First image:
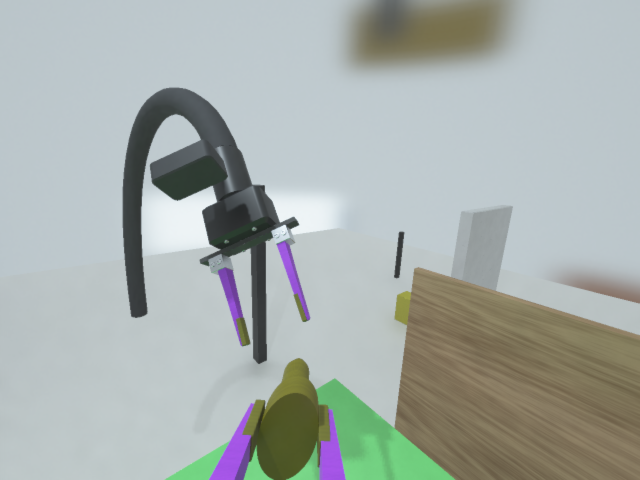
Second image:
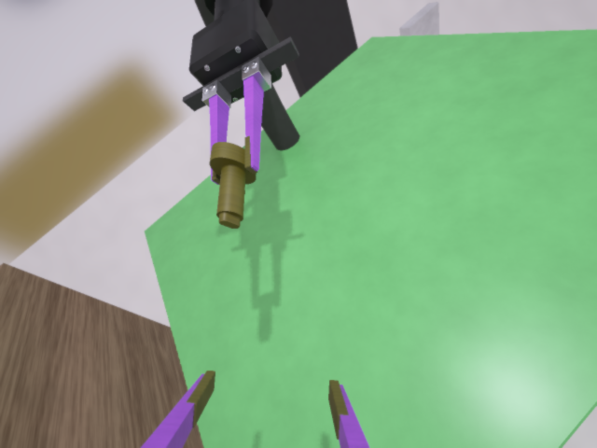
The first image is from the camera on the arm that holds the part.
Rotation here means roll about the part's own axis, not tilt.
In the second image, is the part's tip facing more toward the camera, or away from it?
toward
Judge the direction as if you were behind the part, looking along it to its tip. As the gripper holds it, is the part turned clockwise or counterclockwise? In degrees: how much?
clockwise, 14 degrees
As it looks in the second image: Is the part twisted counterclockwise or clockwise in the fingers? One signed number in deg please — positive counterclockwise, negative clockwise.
14
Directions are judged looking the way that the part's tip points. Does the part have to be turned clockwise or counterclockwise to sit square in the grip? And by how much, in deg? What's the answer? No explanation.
counterclockwise, 14 degrees
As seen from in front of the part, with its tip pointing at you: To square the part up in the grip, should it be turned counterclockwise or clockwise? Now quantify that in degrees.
clockwise, 14 degrees
